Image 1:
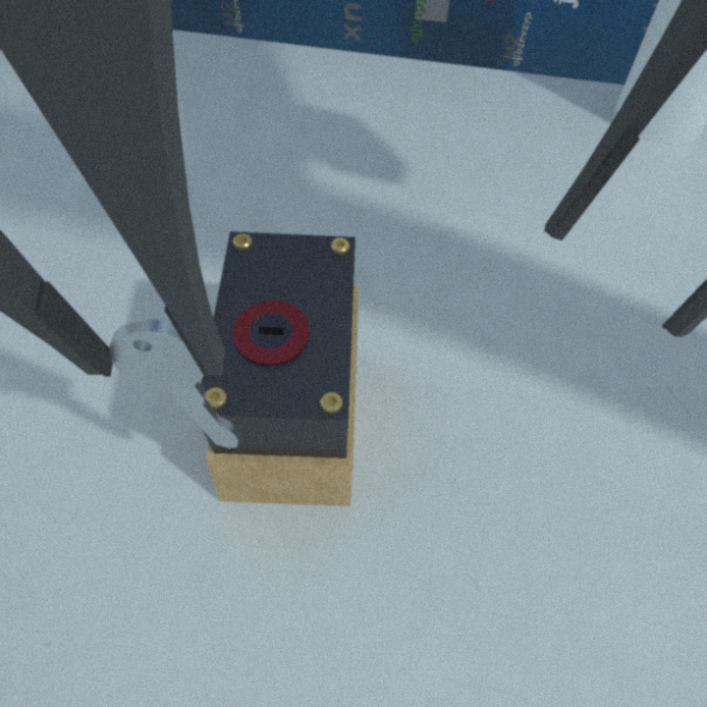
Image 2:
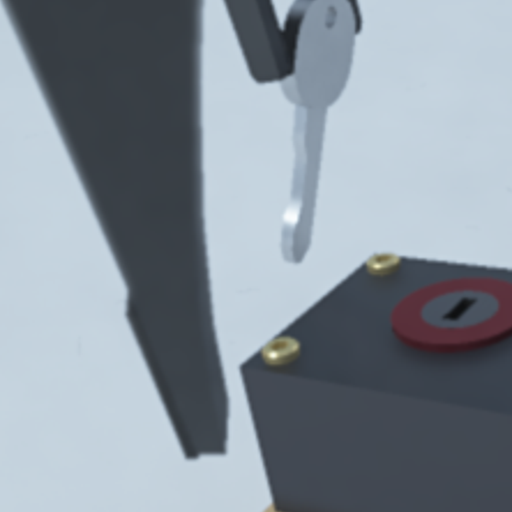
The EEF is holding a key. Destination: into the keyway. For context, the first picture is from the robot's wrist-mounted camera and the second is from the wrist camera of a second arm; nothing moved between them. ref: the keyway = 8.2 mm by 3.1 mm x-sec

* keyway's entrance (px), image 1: (271,330)
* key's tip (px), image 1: (233,443)
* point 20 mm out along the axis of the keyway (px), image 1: (264,292)
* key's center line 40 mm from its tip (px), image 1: (158,355)
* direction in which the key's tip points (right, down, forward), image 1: [0.28, 0.61, 0.74]
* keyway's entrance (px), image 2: (460,309)
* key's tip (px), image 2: (292,261)
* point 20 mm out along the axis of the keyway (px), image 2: (445,202)
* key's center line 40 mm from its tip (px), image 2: (318,48)
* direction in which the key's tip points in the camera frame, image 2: [-0.16, 0.92, 0.36]
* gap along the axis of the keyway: 1.7 mm
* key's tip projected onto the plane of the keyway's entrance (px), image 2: (294,269)
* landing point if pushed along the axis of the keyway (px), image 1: (234,445)
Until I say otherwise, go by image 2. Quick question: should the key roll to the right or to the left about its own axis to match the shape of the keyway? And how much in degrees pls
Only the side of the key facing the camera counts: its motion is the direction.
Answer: left, 3°
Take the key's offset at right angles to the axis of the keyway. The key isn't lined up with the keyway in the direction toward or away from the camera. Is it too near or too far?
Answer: Too far
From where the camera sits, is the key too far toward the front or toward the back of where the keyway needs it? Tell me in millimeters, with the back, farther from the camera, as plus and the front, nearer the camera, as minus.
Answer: +28.4 mm
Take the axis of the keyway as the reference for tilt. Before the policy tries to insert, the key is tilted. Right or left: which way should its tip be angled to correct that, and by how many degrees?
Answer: Right, 18 degrees
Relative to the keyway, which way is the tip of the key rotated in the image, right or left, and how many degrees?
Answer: Left, 18 degrees
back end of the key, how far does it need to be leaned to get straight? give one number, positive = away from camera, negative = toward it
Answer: -10°
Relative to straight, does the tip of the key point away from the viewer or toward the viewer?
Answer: toward
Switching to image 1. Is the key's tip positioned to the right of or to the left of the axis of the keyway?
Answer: left
